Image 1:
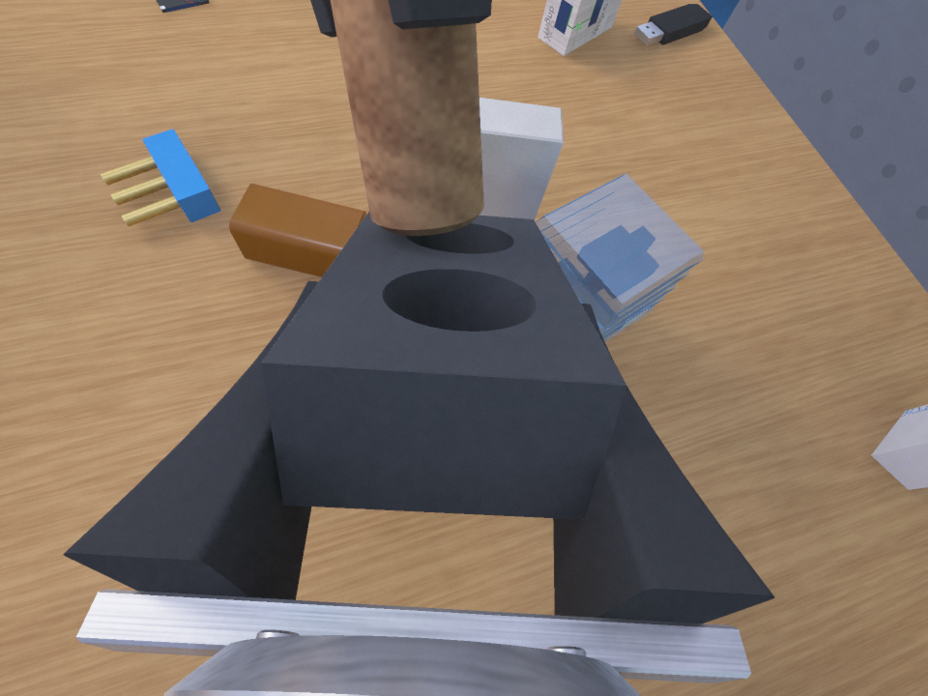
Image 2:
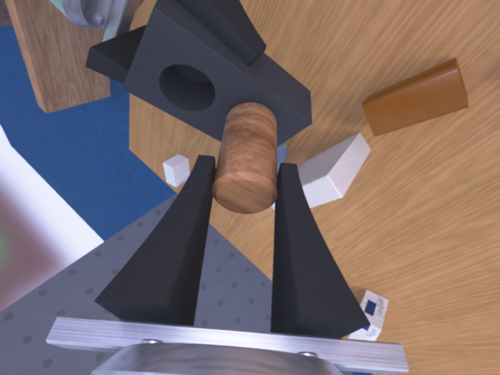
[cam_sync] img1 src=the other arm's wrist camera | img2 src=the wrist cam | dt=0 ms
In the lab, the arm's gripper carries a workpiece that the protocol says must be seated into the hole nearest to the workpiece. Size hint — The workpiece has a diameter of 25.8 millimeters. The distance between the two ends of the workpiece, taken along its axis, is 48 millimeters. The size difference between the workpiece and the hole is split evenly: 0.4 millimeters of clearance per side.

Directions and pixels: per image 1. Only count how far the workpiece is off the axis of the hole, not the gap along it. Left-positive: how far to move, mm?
-8 mm
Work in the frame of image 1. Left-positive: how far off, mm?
8 mm
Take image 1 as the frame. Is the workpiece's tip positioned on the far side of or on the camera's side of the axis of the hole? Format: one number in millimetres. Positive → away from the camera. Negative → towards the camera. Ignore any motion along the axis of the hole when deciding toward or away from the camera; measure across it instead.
-4
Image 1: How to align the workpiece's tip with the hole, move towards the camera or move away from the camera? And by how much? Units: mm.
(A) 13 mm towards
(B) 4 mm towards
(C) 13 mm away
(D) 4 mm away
D
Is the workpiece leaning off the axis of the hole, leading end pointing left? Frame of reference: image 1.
no
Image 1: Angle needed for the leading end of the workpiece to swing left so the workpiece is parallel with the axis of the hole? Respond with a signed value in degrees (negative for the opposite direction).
9
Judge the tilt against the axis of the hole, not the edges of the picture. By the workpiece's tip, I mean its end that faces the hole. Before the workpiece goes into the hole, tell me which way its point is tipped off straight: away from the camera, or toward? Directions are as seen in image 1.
Away
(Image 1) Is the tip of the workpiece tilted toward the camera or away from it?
away
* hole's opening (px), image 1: (459, 236)
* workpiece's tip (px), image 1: (428, 218)
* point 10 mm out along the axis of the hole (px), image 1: (462, 193)
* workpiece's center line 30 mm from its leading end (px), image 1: (411, 66)
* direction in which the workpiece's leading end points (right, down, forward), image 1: [0.07, 0.82, 0.56]
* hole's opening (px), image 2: (248, 127)
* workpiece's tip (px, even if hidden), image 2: (251, 122)
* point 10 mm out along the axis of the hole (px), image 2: (247, 141)
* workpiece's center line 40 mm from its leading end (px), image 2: (245, 182)
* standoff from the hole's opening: 5 mm
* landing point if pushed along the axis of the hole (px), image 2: (251, 116)
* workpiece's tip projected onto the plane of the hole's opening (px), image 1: (427, 238)
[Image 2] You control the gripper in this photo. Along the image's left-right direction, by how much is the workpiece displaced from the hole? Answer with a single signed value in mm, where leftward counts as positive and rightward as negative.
-1 mm
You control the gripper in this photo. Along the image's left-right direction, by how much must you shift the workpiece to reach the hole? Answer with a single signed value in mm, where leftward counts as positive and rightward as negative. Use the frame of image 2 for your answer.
+1 mm
